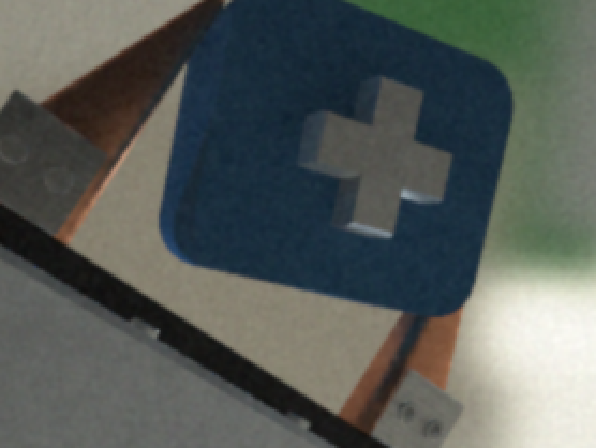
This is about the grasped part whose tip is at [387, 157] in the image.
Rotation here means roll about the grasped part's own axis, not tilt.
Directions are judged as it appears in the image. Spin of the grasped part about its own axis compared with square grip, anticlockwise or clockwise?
anticlockwise
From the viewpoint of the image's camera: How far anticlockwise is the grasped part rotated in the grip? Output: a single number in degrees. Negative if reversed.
+21.4
